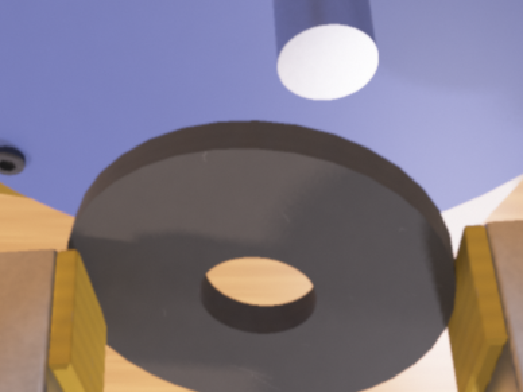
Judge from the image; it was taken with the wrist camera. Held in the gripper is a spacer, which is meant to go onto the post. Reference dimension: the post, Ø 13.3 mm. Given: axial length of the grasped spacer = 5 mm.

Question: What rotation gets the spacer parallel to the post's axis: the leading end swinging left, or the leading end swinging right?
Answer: Left
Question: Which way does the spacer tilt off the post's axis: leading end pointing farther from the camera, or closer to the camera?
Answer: Farther
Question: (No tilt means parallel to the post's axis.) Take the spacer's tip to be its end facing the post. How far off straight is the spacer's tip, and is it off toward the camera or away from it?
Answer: 9.4°, away from the camera
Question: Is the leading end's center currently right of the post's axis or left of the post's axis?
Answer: Left
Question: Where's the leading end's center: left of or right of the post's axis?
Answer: Left
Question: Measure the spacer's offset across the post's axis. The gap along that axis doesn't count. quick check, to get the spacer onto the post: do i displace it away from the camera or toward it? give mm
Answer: toward the camera, 3.8 mm
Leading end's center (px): [260, 268]
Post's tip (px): [327, 64]
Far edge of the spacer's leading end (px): [272, 376]
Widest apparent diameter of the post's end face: 100 px
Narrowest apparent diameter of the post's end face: 73 px
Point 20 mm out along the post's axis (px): [340, 183]
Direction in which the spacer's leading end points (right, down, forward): [0.10, -0.79, 0.61]
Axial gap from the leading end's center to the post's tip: 28.9 mm
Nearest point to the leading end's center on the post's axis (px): [347, 243]
